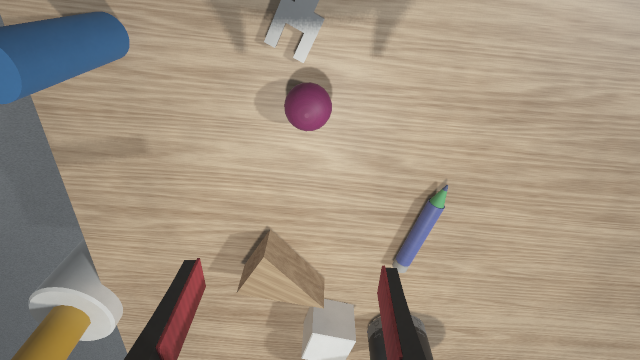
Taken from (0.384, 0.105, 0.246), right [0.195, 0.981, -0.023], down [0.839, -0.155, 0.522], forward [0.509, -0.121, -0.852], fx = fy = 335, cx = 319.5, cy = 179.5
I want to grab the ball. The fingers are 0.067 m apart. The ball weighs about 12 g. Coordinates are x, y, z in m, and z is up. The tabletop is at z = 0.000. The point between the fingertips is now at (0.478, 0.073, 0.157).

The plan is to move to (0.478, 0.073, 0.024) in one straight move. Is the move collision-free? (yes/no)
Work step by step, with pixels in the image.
Path of the gripper's tip: (291, 275) to (308, 134)
Height above the table: 0.157 m to 0.024 m
Nothing is in the way.
Answer: yes

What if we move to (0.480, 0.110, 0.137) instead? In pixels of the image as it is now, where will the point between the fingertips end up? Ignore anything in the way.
(382, 234)

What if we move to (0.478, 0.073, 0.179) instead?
(284, 329)

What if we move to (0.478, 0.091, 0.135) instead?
(335, 232)

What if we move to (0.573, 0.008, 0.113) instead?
(236, 337)
